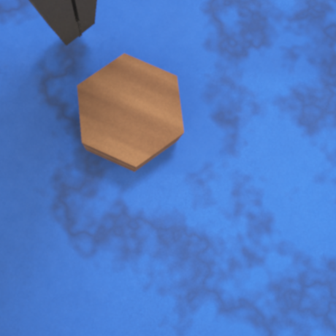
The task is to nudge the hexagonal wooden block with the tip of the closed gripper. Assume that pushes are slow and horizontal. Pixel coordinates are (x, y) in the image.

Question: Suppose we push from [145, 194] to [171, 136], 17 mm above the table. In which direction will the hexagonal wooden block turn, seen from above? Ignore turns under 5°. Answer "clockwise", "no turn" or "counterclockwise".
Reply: counterclockwise
